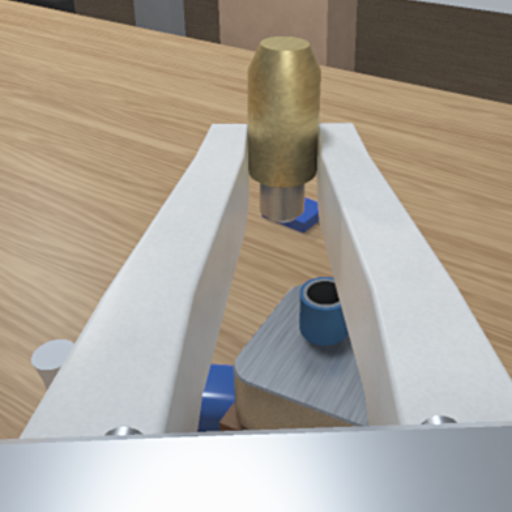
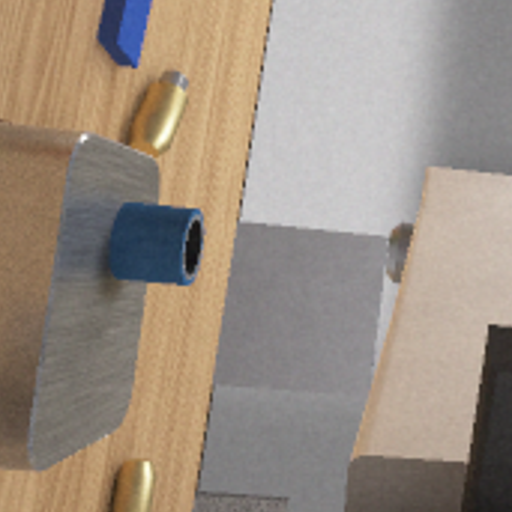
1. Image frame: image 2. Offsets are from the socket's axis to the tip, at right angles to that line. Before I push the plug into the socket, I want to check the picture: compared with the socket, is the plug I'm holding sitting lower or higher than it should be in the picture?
higher
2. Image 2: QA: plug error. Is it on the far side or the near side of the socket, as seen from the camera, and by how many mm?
Near side, 25.3 mm
